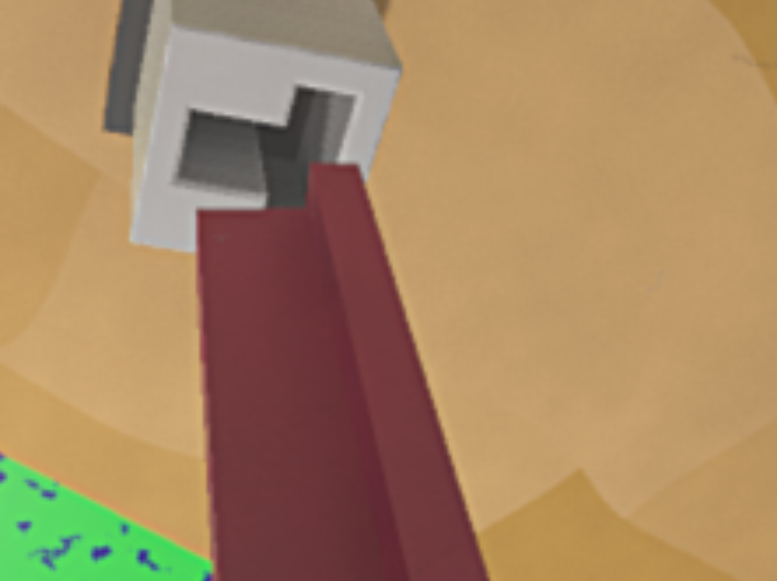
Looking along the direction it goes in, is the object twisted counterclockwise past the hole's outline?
Yes.

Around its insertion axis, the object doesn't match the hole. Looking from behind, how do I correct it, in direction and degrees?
Clockwise by 11°
